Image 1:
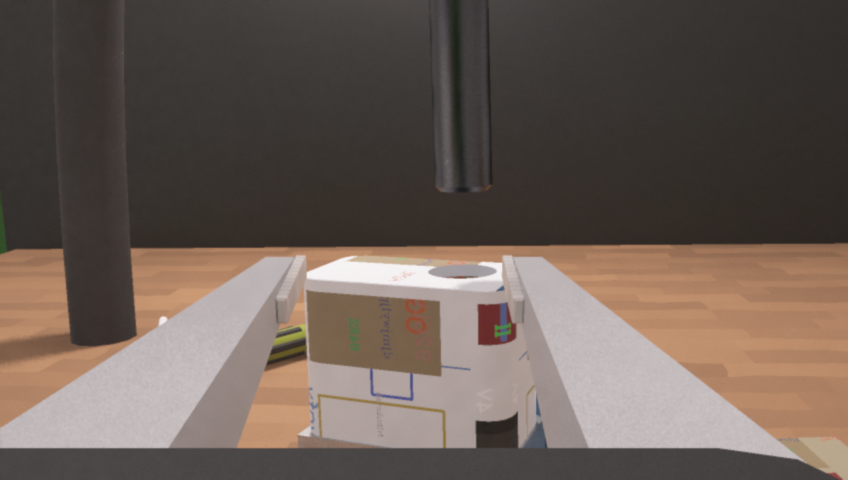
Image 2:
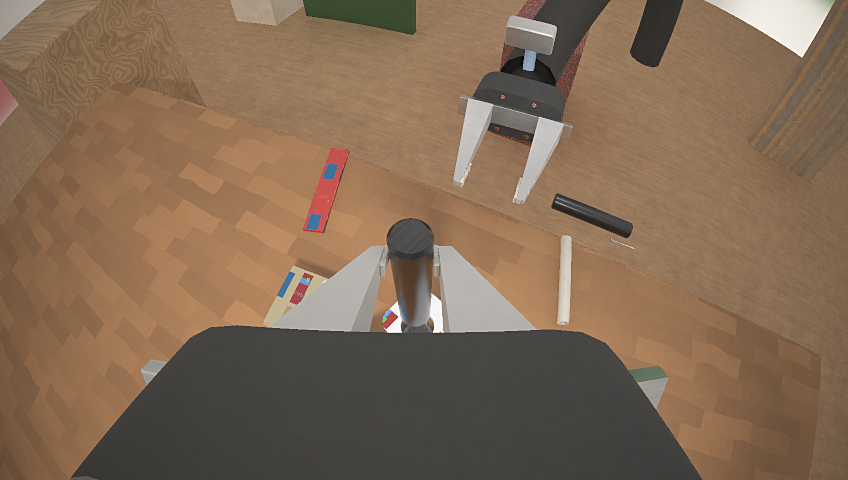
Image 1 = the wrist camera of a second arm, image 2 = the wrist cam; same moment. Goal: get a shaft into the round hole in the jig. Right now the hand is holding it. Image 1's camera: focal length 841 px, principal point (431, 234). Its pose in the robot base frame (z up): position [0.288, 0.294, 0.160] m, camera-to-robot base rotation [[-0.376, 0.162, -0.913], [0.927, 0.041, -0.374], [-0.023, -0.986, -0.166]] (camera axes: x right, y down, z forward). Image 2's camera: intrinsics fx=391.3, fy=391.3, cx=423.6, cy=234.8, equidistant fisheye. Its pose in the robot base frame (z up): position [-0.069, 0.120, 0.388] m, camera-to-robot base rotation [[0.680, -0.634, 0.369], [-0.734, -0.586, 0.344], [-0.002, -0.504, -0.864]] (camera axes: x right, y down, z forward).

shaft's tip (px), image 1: (463, 190)
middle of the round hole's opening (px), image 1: (462, 271)
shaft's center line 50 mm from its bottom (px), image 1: (460, 54)
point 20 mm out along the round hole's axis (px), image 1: (461, 219)
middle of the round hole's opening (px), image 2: (417, 325)
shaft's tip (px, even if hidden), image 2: (415, 312)
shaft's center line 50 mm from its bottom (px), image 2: (413, 287)
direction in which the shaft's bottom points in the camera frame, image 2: [0.00, 0.49, 0.87]
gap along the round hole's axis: 31.0 mm
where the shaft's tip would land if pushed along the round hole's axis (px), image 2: (416, 325)
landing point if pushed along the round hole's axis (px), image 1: (465, 271)
